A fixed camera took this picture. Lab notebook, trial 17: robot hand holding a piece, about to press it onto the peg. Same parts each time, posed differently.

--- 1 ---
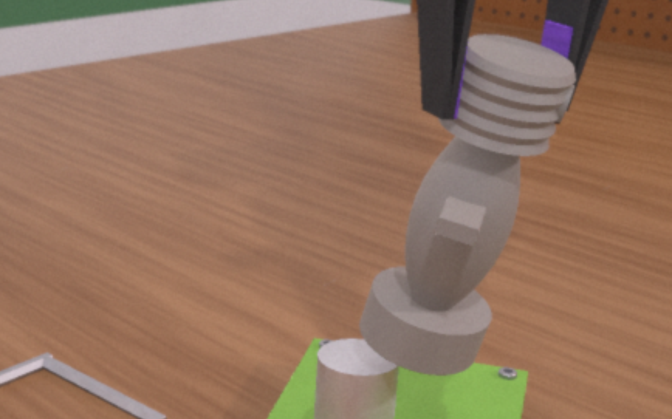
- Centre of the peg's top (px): [358, 356]

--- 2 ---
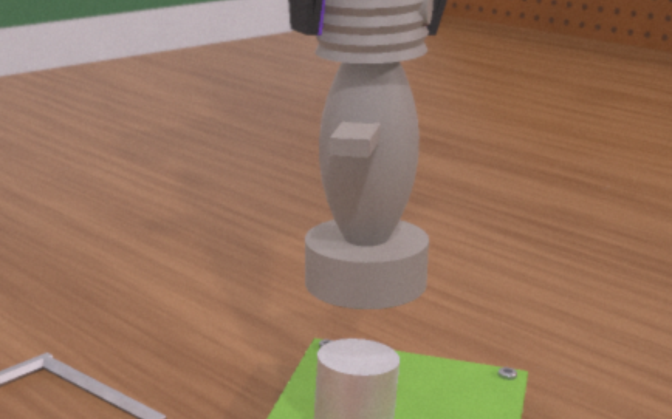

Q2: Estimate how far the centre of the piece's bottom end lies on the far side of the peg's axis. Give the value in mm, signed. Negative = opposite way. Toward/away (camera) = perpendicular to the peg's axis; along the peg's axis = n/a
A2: 0.3
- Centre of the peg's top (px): [358, 356]

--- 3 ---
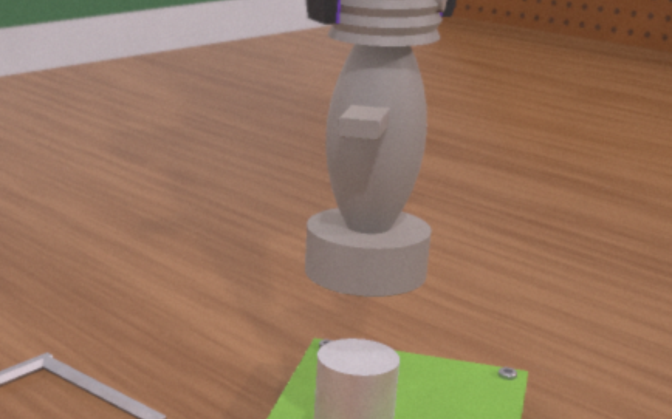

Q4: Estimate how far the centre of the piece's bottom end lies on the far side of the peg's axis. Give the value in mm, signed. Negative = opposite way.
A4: 0.0
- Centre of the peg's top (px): [358, 356]

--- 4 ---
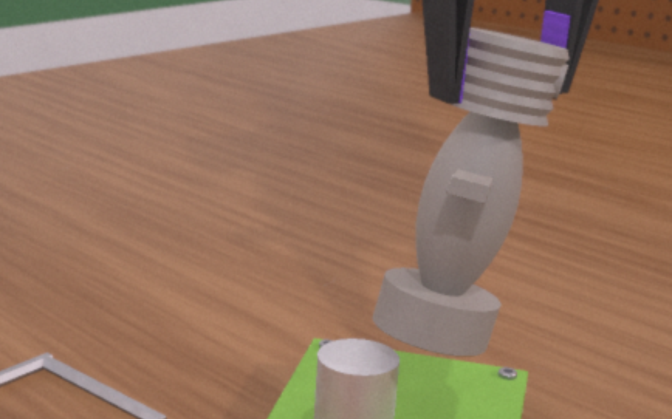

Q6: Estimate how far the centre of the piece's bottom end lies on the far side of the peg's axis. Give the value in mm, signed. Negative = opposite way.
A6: 7.5
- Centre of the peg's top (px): [358, 356]
